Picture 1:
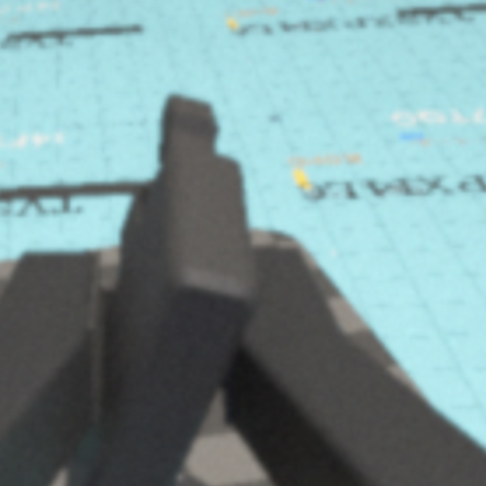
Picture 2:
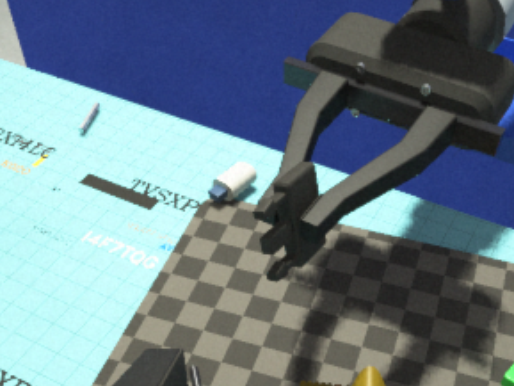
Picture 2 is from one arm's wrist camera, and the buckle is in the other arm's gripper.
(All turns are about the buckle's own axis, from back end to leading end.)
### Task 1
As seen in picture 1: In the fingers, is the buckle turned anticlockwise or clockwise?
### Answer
Clockwise

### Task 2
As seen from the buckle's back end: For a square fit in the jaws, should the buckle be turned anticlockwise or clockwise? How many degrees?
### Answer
Anticlockwise, 18°

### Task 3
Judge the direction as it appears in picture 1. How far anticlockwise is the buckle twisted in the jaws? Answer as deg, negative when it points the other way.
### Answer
-18

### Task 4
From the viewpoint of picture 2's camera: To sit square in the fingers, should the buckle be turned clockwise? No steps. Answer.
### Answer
Yes
